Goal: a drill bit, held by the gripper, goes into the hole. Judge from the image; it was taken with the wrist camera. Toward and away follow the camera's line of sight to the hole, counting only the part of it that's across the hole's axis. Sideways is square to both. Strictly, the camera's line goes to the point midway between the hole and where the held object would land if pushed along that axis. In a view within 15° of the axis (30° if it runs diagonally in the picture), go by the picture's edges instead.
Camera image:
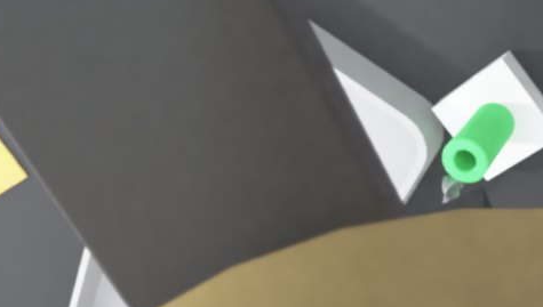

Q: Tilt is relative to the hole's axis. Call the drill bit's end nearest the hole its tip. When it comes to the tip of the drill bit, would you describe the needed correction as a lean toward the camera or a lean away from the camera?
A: Toward

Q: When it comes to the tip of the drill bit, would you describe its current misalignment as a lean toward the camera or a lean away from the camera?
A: Away

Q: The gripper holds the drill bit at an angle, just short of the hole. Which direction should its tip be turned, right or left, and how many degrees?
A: Right, 11.8 degrees

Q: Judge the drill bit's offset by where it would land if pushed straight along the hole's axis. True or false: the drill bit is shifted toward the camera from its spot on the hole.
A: False

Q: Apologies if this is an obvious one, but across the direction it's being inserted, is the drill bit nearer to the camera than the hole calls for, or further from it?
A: further

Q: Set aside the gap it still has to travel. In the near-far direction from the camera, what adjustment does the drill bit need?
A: Move it nearer the camera.
